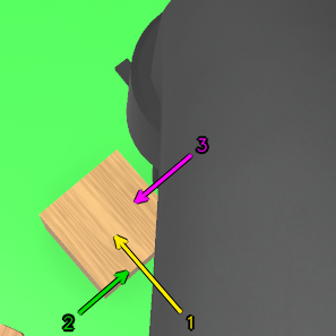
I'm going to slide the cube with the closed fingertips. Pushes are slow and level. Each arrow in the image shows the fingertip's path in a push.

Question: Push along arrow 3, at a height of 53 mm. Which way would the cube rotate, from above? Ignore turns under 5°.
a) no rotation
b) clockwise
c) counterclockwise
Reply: a
